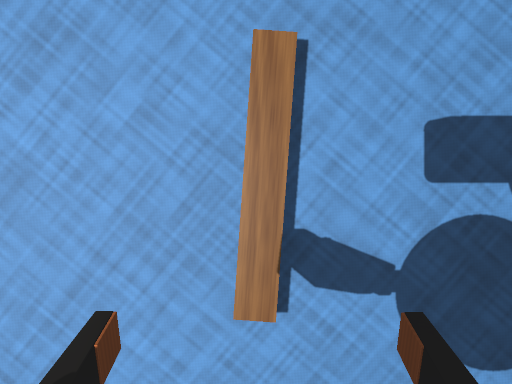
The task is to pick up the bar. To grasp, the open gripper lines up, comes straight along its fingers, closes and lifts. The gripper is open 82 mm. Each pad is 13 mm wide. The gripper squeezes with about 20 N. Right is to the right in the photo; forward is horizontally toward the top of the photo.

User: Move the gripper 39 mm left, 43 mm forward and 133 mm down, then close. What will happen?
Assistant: A finger hits the bar on the way in.

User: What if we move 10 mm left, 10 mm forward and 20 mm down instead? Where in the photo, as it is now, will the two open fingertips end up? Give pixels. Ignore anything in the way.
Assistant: [110, 280] and [349, 280]

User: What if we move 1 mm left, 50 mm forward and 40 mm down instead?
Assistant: [150, 164] and [362, 164]

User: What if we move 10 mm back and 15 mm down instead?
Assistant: [136, 341] and [382, 341]

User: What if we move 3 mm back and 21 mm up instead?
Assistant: [88, 375] and [429, 376]
